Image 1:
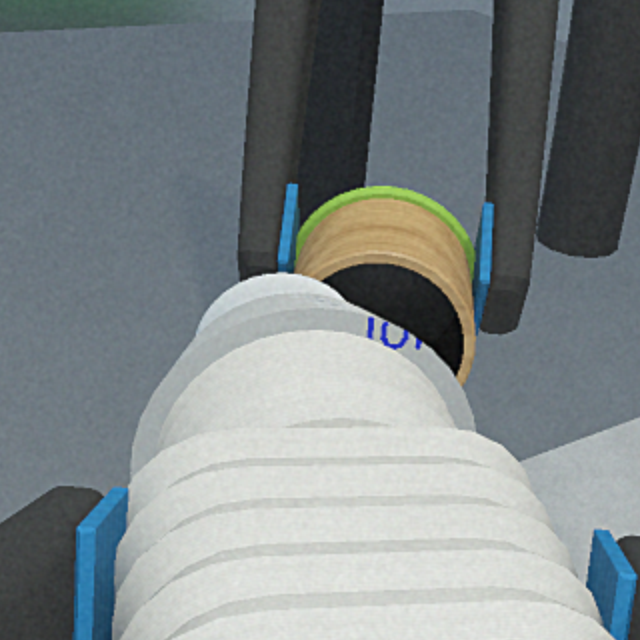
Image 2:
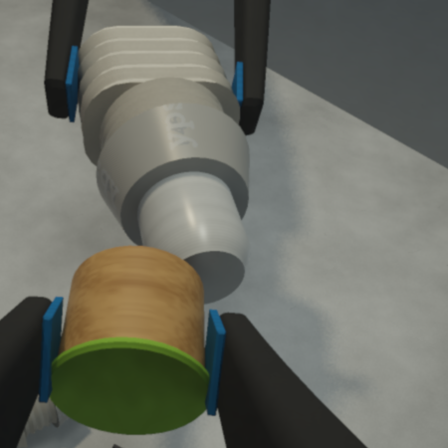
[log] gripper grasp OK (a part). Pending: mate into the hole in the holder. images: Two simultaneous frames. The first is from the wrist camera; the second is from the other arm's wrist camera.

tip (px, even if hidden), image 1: [275, 336]
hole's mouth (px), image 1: [377, 345]
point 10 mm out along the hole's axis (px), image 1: [375, 374]
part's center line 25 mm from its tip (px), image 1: [295, 417]
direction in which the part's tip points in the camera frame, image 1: [-0.20, -0.52, 0.83]
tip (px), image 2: [205, 279]
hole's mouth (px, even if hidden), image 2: [137, 291]
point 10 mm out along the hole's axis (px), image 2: [140, 259]
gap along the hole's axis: 4 mm
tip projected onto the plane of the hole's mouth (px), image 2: [205, 292]
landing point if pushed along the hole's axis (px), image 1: [278, 325]

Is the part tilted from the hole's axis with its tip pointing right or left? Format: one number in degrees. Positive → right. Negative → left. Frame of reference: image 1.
-11.8

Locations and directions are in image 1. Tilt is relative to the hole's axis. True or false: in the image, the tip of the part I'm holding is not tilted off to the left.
False

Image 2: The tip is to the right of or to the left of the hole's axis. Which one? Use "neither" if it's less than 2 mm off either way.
right

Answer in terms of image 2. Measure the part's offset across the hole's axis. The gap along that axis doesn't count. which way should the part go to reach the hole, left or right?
left
